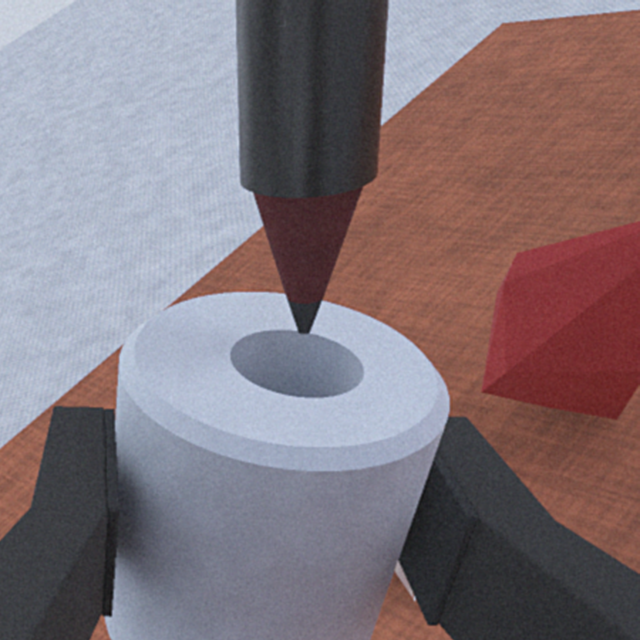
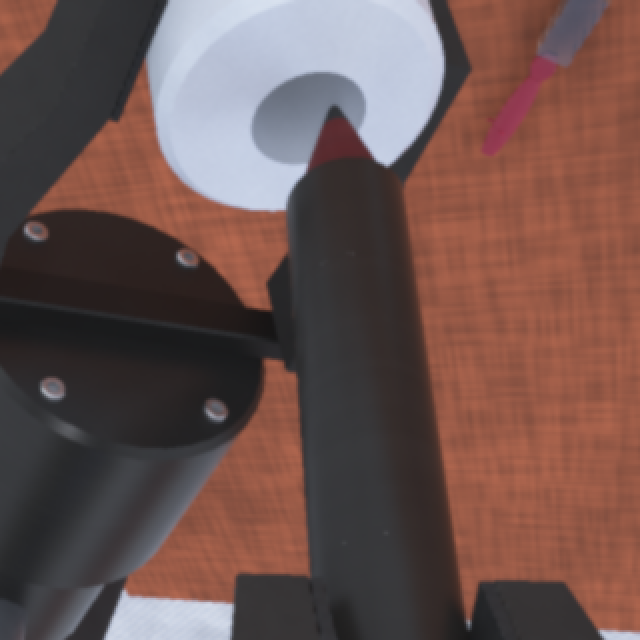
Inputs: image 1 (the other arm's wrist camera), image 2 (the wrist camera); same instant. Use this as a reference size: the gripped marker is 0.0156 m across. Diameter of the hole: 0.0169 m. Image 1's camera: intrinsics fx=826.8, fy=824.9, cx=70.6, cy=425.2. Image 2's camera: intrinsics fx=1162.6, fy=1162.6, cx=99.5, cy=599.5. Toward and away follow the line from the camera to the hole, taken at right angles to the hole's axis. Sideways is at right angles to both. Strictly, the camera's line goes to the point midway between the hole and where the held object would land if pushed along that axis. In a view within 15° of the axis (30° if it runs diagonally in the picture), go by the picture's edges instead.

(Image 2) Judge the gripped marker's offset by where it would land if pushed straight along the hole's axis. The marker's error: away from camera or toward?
Toward the camera.

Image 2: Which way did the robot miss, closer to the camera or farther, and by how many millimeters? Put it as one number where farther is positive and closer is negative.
-2.3 mm

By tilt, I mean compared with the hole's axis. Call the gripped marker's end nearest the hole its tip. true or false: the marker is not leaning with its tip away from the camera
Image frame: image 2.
false

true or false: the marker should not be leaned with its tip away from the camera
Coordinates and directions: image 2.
true

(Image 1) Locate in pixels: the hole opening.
[296, 361]

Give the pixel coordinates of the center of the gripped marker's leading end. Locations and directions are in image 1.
[304, 331]

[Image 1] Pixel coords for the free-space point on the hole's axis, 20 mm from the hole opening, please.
[327, 211]

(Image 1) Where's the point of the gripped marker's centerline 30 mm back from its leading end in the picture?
[309, 91]

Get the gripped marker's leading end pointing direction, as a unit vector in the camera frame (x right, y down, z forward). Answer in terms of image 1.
[0.13, 0.84, 0.53]

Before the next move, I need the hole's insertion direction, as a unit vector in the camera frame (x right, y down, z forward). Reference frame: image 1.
[-0.02, 0.81, 0.58]

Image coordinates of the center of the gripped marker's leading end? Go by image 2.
[334, 109]

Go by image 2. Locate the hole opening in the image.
[308, 120]

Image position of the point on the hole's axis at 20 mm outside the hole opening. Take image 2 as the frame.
[332, 223]

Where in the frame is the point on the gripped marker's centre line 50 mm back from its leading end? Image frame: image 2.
[361, 370]

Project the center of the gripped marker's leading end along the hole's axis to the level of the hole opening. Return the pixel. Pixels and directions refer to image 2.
[331, 99]

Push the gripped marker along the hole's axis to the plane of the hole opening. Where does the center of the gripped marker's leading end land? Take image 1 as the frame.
[301, 345]

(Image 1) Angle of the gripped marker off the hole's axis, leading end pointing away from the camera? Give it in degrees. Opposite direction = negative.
0

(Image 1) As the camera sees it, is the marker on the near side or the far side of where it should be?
the far side

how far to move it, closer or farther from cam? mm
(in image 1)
closer, 4.5 mm
